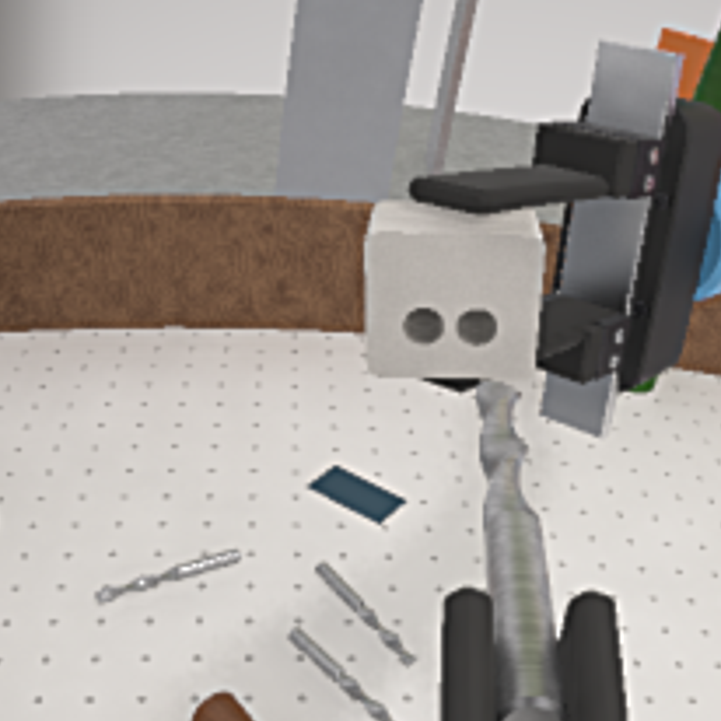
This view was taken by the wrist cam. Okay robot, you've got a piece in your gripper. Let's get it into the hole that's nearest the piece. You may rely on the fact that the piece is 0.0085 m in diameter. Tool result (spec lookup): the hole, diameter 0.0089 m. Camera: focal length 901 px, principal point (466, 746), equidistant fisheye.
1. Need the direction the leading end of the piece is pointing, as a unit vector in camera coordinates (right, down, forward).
[-0.01, -0.74, 0.67]
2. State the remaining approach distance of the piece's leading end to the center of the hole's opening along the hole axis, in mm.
29 mm
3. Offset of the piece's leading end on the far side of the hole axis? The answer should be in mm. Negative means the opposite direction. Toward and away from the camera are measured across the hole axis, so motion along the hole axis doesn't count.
1
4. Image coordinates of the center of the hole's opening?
(476, 327)
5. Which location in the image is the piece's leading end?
(498, 391)
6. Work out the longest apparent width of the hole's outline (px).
42 px
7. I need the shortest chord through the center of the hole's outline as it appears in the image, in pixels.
37 px
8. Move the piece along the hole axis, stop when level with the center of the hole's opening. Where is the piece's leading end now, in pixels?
(491, 330)
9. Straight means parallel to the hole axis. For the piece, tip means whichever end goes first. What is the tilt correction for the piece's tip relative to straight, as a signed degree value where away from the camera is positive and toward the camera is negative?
-3°
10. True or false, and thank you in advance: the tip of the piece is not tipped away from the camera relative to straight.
False
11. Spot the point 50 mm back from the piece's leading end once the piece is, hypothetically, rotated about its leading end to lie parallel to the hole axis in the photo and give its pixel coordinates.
(515, 554)
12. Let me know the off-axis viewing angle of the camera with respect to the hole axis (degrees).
24°
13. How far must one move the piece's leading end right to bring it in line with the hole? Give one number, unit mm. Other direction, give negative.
-3
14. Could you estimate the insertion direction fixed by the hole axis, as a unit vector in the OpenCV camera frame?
[-0.02, -0.77, 0.64]
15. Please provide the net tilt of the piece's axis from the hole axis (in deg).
3°
